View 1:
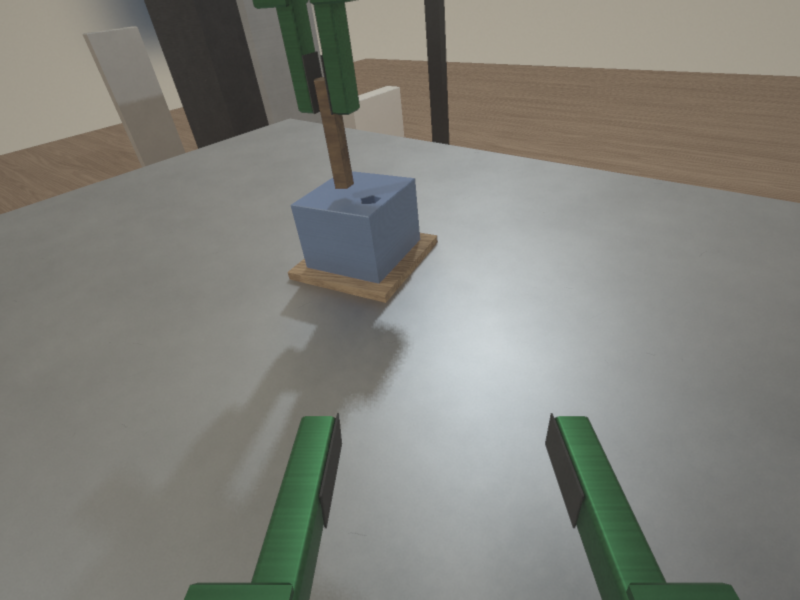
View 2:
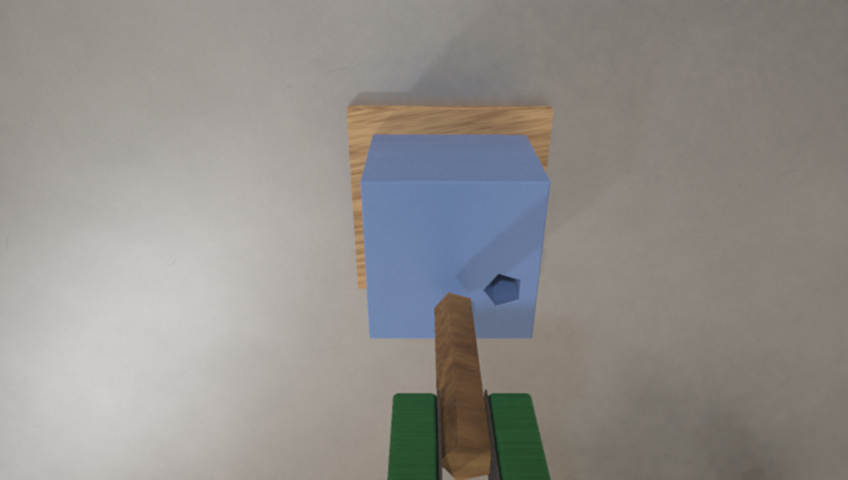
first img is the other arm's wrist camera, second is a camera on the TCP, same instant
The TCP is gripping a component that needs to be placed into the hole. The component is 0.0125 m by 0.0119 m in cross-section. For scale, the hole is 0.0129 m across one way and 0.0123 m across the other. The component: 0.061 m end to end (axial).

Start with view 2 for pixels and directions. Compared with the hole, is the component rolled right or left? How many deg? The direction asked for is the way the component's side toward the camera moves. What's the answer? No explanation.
0 degrees
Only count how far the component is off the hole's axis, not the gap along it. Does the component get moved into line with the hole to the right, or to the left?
right
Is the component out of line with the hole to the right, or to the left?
left
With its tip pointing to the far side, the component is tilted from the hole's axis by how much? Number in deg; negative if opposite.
0
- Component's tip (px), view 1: [343, 185]
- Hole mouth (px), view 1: [370, 199]
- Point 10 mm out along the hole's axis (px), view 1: [367, 184]
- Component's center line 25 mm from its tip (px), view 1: [336, 145]
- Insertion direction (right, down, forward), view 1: [0.08, 0.81, 0.58]
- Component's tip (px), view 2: [454, 308]
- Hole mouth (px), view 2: [503, 290]
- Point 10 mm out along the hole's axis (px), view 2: [507, 307]
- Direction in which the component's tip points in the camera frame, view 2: [0.00, -0.47, 0.88]
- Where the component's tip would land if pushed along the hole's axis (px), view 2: [453, 294]
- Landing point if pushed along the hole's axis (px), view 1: [345, 197]
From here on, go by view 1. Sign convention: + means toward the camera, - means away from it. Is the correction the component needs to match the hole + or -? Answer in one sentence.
The correction is +.
